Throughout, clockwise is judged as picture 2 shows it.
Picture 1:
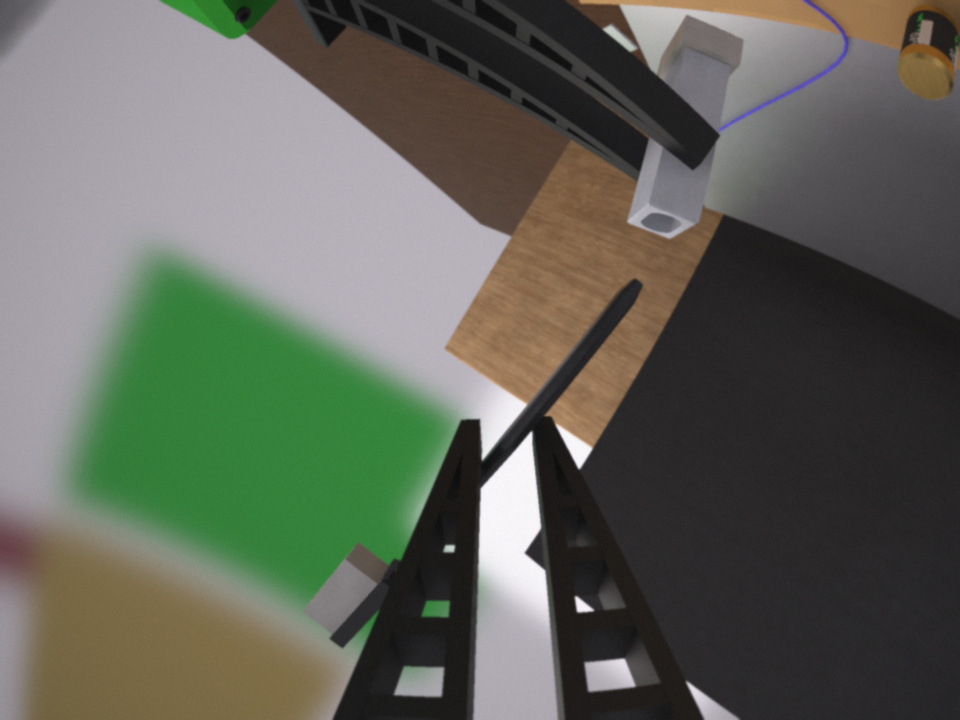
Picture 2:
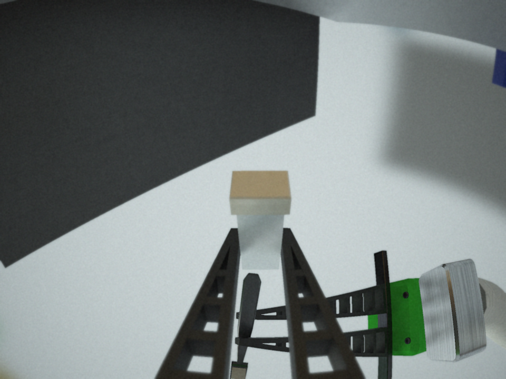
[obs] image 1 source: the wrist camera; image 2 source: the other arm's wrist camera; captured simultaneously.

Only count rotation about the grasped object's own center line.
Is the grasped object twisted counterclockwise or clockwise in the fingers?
clockwise

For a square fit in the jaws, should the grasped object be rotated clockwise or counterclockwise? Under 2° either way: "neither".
counterclockwise
